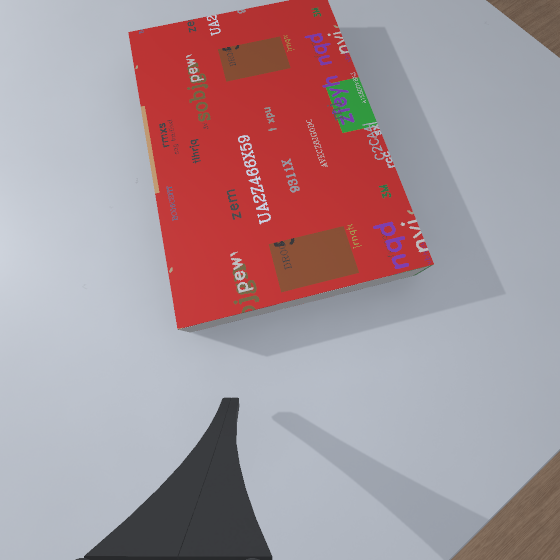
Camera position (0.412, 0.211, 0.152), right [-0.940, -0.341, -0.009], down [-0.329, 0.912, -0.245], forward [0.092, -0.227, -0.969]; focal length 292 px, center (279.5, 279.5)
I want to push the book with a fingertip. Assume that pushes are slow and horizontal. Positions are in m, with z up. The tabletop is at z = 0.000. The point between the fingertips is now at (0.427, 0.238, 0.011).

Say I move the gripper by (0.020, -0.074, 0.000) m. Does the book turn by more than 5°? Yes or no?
No

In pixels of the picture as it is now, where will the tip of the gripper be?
(250, 241)

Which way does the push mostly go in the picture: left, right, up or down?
up

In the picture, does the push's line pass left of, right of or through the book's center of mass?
Through it

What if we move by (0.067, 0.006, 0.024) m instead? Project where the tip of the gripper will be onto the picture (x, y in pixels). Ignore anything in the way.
(54, 362)

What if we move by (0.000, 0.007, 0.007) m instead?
(222, 420)
